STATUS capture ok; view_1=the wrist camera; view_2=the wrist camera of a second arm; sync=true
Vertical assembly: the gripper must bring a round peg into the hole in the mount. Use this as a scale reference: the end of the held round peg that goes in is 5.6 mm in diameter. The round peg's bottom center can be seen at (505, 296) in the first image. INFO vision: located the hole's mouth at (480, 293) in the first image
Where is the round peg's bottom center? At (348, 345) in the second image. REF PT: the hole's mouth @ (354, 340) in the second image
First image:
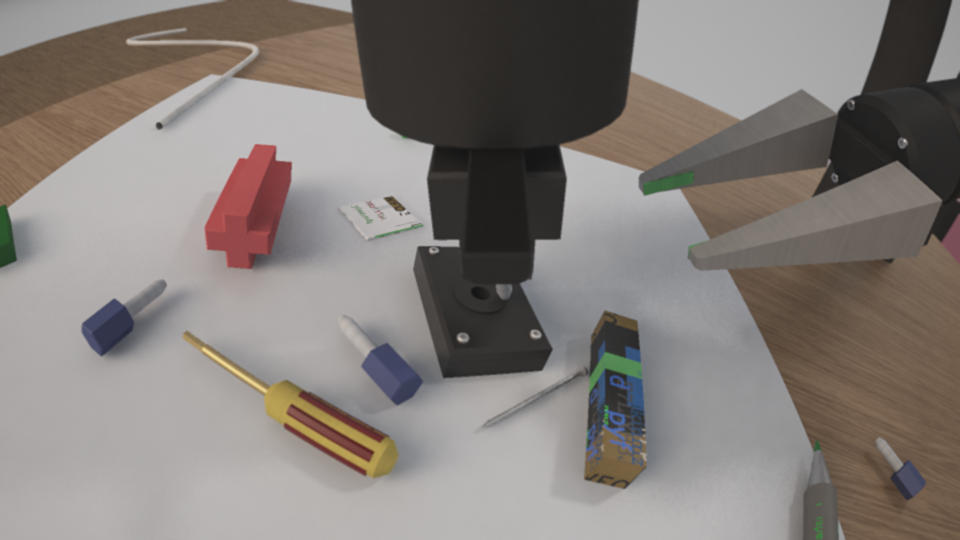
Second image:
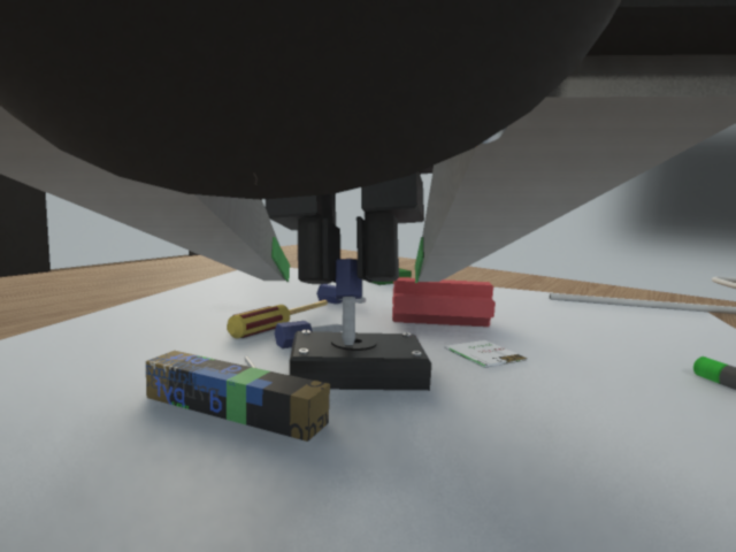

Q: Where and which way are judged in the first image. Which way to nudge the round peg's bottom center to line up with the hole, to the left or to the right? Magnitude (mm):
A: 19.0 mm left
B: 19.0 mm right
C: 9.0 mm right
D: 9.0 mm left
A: D

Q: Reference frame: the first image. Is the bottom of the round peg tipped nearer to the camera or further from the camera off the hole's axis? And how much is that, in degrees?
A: further, 12.0°

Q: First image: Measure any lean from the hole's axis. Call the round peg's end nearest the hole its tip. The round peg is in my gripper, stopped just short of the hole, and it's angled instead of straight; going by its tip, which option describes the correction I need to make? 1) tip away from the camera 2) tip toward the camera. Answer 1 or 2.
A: 2

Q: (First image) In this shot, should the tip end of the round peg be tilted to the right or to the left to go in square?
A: It should be tilted to the left.

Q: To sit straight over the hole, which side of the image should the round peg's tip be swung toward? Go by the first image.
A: Left
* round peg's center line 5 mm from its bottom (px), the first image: (503, 286)
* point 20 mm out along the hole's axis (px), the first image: (494, 249)
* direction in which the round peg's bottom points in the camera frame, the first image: [0.12, 0.71, 0.69]
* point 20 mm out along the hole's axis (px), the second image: (356, 297)
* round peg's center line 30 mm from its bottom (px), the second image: (349, 276)
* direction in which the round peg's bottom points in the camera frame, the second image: [0.00, 0.98, -0.20]
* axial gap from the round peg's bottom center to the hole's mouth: 0.8 mm
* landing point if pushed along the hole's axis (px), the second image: (348, 347)
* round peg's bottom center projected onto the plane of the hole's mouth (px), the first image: (504, 297)
